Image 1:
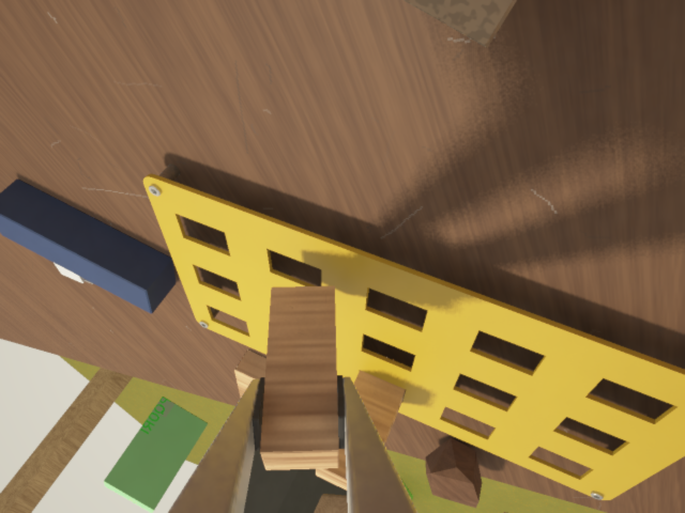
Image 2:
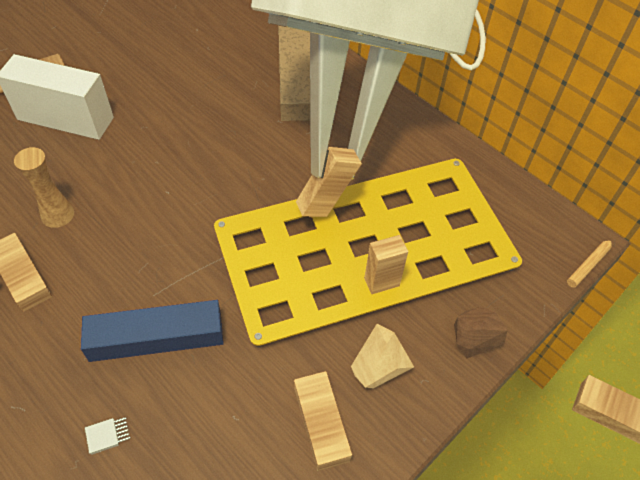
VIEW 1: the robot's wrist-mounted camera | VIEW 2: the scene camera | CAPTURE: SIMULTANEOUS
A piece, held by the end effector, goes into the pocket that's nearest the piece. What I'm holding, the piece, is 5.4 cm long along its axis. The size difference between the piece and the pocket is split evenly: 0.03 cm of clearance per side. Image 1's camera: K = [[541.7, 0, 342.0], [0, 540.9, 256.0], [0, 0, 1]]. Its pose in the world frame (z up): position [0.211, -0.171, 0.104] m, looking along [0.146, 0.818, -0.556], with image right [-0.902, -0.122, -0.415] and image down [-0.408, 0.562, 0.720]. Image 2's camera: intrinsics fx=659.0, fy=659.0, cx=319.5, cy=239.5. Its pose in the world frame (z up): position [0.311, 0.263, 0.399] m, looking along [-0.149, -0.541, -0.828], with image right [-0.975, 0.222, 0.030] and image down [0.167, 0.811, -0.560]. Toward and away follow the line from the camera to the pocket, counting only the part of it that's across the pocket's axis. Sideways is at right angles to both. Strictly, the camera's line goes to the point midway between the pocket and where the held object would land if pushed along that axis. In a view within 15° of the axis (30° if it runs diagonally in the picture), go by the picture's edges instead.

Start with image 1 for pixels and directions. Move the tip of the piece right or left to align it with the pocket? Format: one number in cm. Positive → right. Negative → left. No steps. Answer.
-0.77
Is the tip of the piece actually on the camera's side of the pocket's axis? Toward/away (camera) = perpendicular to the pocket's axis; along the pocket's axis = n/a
yes
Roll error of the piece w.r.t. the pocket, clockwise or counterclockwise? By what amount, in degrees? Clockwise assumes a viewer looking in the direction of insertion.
counterclockwise, 1.3 degrees
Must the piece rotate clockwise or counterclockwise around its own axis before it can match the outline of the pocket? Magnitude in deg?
clockwise, 1.3 degrees
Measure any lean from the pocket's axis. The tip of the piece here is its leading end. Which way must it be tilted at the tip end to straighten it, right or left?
right
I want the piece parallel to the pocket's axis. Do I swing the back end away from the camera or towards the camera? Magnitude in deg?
away, 11.2 degrees
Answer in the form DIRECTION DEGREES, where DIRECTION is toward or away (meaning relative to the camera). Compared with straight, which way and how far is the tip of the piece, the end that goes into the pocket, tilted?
away 11.2
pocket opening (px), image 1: (294, 270)
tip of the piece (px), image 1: (304, 297)
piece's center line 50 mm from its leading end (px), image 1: (301, 446)
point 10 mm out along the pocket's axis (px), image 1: (281, 292)
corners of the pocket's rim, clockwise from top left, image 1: (266, 248), (321, 269), (321, 292), (270, 272)
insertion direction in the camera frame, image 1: [0.42, -0.72, 0.56]
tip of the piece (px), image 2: (311, 209)
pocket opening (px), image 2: (300, 225)
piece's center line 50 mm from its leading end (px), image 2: (342, 159)
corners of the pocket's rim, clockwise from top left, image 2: (283, 221), (310, 213), (317, 229), (289, 236)
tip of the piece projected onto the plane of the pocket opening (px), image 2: (310, 218)
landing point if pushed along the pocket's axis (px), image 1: (318, 274)
